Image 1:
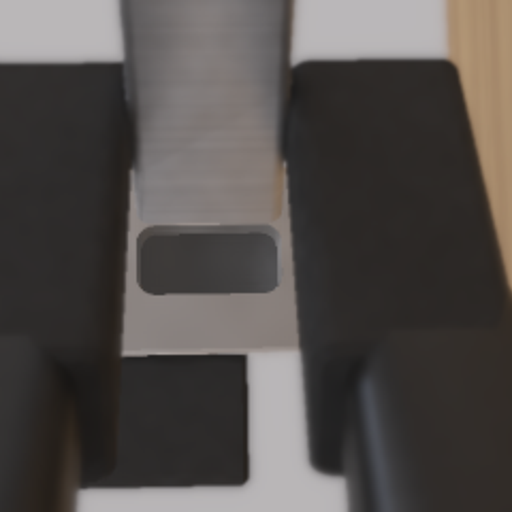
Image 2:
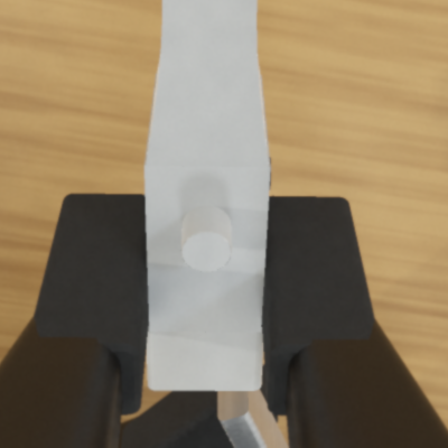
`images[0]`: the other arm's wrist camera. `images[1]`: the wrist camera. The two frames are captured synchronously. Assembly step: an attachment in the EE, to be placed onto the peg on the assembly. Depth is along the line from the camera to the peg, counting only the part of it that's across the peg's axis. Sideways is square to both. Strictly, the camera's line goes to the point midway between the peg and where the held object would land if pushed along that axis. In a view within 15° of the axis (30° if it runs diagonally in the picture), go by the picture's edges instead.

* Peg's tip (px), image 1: (209, 195)
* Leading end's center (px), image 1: (209, 259)
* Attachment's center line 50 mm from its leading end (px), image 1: (210, 290)
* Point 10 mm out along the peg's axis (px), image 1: (209, 262)
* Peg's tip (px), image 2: (232, 389)
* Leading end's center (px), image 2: (205, 336)
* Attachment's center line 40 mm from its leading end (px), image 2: (209, 23)
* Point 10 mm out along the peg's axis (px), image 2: (203, 334)
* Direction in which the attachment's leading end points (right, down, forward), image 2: [-0.03, 0.84, 0.54]
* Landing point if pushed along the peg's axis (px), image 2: (232, 390)
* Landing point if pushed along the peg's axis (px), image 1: (208, 195)
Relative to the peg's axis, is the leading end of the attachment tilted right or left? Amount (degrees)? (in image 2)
Left, 20.6 degrees
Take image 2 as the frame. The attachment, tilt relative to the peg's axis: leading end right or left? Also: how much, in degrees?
Left, 20.6 degrees
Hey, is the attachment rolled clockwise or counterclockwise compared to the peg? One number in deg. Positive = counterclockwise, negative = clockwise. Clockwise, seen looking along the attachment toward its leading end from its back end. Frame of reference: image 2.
0.0
